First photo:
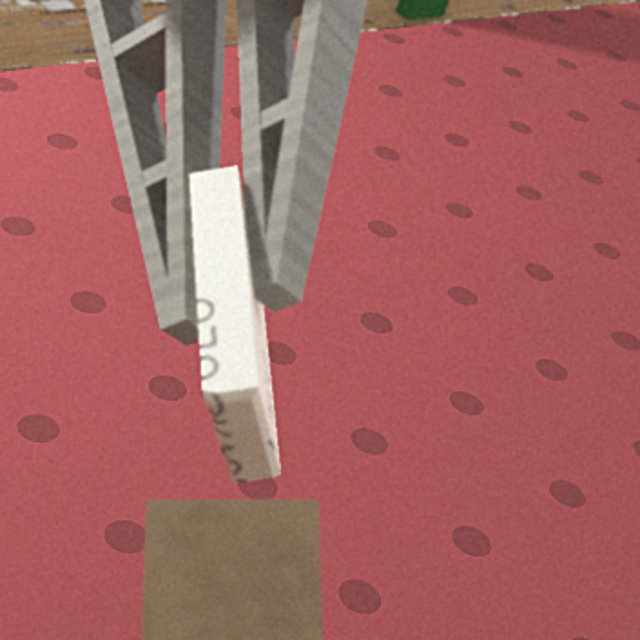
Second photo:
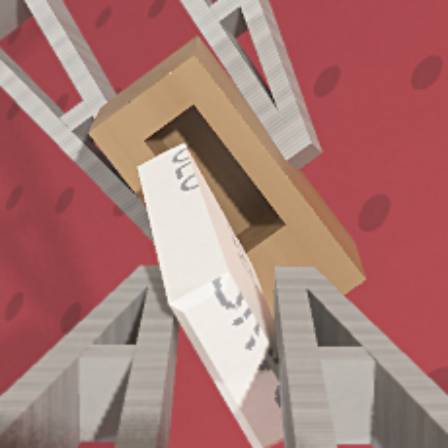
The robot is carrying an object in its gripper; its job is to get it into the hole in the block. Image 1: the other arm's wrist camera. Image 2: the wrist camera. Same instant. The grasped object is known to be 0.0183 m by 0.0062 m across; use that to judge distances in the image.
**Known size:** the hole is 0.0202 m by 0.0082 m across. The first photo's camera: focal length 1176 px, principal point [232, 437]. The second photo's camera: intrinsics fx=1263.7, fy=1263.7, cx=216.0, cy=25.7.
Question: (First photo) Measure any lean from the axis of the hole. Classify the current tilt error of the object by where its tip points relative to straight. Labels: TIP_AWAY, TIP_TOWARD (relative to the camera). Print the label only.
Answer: TIP_TOWARD
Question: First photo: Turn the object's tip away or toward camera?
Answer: away
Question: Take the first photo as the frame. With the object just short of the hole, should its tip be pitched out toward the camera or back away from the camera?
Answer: Back away from the camera
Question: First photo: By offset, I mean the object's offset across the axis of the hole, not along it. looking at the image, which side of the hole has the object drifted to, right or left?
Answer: right
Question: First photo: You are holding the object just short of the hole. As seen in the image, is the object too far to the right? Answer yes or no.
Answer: Yes
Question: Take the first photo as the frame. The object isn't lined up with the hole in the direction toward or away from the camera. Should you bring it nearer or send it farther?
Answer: Farther
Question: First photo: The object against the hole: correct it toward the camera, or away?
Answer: away
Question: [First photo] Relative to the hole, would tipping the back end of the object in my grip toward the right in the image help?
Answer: Yes
